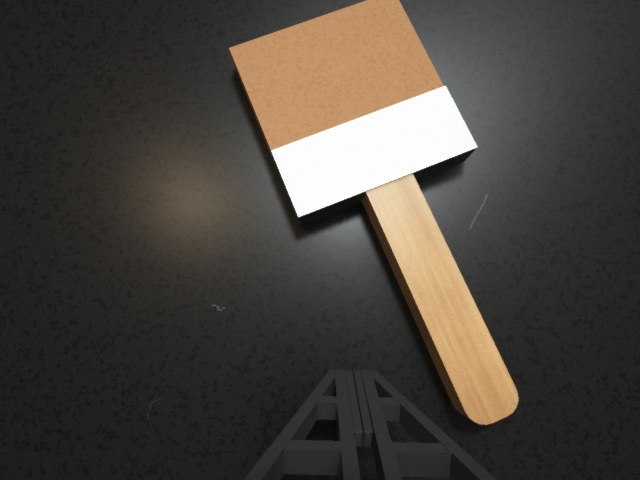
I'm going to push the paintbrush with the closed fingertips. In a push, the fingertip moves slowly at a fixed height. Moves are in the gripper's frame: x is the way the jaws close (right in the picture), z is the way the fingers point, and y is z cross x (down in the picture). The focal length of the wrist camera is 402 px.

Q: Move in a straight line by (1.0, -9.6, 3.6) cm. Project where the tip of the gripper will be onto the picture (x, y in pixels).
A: (379, 95)

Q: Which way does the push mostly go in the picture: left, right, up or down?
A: up

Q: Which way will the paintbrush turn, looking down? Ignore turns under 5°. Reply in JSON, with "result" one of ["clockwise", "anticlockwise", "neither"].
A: {"result": "neither"}

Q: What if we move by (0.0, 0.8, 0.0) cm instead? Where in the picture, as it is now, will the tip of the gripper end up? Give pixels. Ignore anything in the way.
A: (350, 398)

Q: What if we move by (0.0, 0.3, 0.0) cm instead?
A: (352, 384)
